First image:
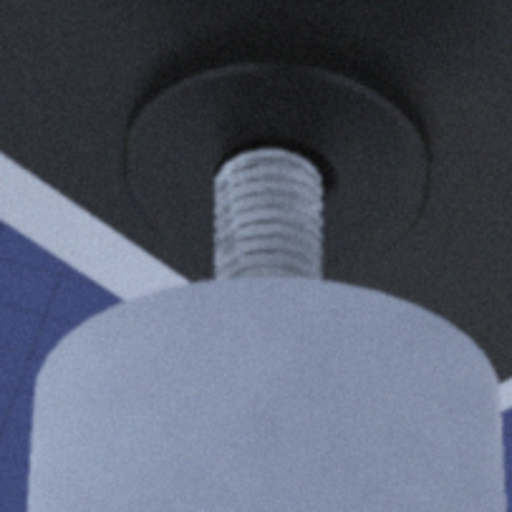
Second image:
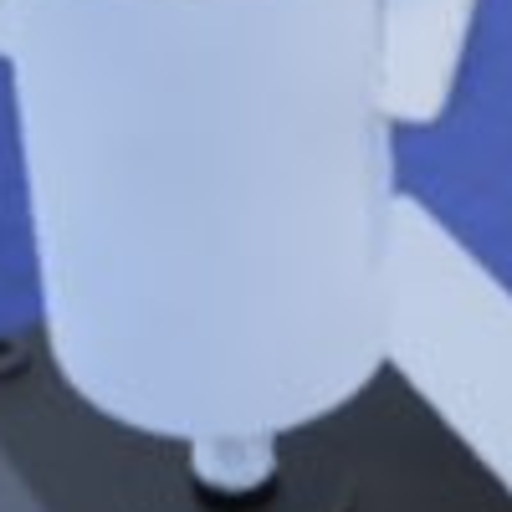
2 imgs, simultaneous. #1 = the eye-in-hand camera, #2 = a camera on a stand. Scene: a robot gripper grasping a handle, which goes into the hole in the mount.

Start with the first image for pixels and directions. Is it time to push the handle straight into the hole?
No. Tilt the handle's back end 4 degrees left and 5 degrees closer to the camera, pivoting on its leading end. Shift the handle 0.5 mm right and 1.6 mm farther from the camera. Then push it straight in.
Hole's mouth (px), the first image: (275, 182)
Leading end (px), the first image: (268, 180)
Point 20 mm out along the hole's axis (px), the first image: (257, 396)
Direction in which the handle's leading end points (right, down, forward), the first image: [0.01, -0.89, 0.46]
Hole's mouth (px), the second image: (235, 484)
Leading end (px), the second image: (235, 461)
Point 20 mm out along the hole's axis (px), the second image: (216, 323)
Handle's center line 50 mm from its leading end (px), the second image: (201, 52)
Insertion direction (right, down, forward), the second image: [0.05, 0.71, 0.71]
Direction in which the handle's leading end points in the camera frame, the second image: [0.01, 0.64, 0.77]
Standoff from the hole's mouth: 1.4 mm
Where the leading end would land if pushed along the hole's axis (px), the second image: (236, 472)
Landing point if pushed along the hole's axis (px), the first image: (269, 166)
